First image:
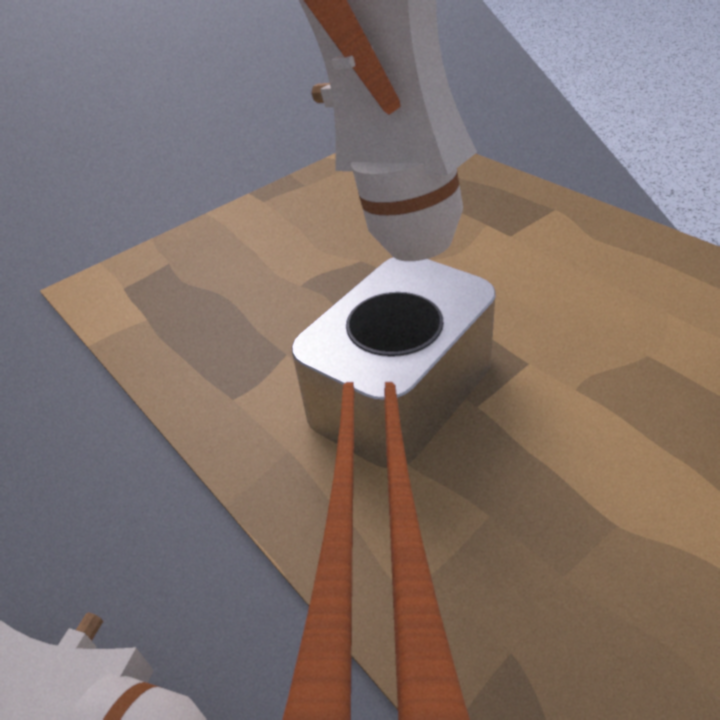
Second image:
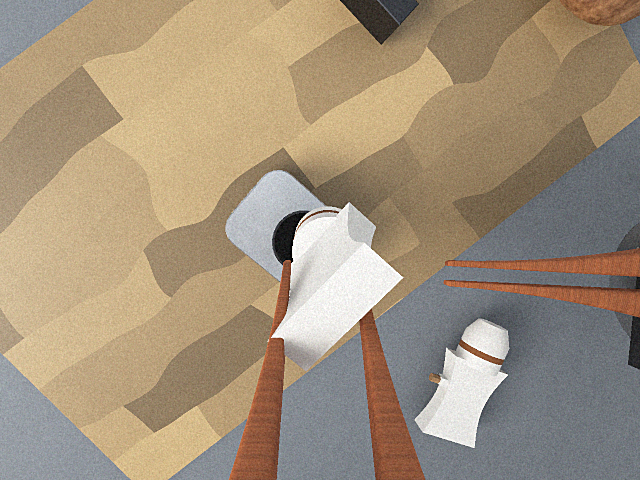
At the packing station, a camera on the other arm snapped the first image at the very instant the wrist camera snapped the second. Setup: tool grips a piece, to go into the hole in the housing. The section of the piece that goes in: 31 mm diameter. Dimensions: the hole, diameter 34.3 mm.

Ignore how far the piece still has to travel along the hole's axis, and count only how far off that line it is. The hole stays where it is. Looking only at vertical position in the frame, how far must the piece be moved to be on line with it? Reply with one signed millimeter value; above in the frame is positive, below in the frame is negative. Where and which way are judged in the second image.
-10.0 mm

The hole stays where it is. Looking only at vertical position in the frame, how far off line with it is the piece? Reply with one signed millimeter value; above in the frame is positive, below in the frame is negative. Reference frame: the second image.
+10.0 mm

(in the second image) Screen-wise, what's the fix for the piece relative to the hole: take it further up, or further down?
Take it further down on the screen.

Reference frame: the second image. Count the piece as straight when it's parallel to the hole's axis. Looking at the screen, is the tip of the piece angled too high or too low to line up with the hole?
Too high

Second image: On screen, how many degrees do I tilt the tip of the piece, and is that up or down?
8.4°, down

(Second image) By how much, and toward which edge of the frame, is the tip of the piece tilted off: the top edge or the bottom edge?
8.4° toward the top edge

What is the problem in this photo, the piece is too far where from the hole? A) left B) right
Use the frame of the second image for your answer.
B

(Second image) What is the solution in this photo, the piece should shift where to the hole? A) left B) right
A

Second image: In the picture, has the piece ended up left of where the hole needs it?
No

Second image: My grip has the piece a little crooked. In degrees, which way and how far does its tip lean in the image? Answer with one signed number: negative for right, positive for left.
-8.3°

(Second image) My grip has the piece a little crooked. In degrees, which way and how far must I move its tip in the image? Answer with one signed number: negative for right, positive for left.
8.3°

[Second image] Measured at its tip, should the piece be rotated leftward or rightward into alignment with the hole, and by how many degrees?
Leftward, 8.3°
